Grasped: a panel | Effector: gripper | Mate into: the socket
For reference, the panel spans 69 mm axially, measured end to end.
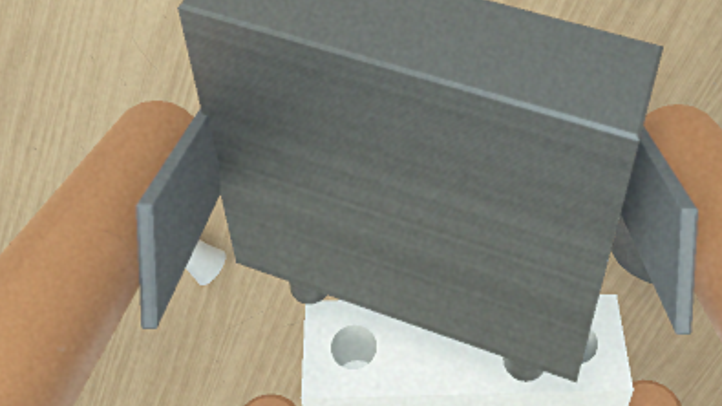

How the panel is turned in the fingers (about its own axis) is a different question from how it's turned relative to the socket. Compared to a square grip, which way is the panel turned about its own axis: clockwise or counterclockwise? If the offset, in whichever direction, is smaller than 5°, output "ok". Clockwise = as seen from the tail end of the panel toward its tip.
clockwise
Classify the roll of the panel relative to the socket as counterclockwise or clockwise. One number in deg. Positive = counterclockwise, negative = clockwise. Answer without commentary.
-22
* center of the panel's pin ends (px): (414, 323)
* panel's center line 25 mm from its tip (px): (415, 237)
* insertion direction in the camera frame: [0.00, 0.71, 0.71]
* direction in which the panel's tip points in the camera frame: [0.00, 0.71, 0.71]
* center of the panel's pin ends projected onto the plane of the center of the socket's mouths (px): (414, 343)
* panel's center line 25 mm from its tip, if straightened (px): (415, 237)
